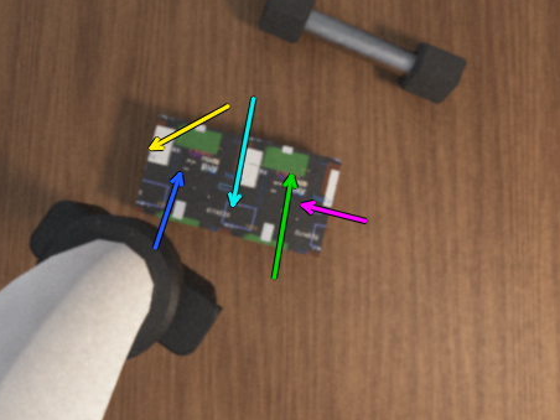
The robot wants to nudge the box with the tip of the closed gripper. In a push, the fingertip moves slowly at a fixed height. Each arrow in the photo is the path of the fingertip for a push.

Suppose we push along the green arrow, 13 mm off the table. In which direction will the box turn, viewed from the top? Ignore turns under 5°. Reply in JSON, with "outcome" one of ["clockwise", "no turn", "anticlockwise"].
{"outcome": "anticlockwise"}
